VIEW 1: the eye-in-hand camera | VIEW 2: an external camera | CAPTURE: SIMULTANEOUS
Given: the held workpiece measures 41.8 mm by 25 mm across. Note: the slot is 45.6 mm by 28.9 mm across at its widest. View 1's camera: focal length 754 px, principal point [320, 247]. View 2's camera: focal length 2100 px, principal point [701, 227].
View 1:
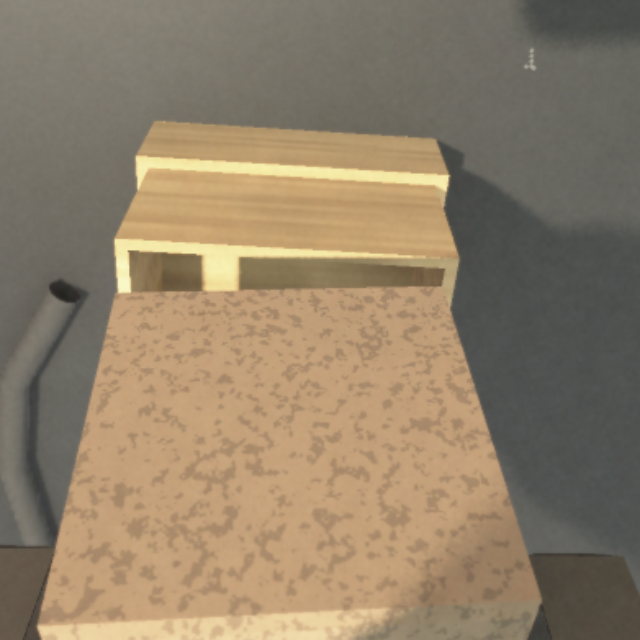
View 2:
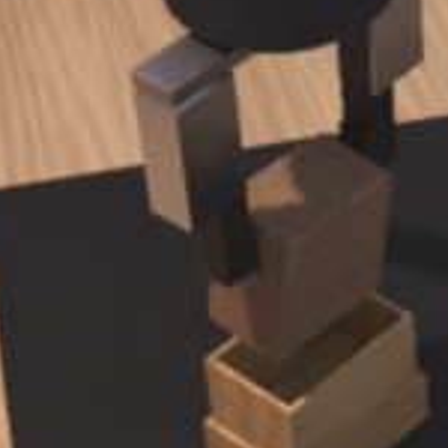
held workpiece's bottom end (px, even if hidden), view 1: [281, 354]
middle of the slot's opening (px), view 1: [283, 340]
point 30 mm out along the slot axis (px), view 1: [273, 492]
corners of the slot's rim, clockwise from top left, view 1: [127, 250], [445, 268], [418, 418], [138, 404]
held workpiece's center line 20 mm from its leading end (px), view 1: [286, 474]
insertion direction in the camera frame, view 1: [0.00, -0.50, 0.87]
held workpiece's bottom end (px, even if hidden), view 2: [295, 304]
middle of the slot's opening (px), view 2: [310, 337]
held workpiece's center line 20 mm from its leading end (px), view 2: [299, 252]
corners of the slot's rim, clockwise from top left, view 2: [213, 358], [330, 272], [404, 316], [289, 407]
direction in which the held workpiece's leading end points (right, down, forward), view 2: [-0.18, 0.73, 0.66]
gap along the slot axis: 9.8 mm
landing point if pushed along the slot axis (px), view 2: [297, 329]
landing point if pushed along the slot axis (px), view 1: [284, 314]

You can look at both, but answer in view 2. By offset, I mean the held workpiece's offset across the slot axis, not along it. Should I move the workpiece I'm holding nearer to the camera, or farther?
I should move it nearer.

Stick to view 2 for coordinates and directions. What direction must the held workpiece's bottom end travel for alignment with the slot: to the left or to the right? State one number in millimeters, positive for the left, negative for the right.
-3.3

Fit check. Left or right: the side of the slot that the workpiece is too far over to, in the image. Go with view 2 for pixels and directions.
Left

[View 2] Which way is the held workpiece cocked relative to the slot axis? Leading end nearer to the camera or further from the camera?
further

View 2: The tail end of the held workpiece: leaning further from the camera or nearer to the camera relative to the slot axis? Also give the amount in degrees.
1.8° nearer

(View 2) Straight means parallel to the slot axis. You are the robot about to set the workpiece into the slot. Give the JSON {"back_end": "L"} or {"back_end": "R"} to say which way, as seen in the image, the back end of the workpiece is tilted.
{"back_end": "R"}

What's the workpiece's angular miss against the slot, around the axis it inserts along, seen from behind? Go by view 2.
2.4 degrees counterclockwise

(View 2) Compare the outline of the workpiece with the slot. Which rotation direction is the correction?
Clockwise
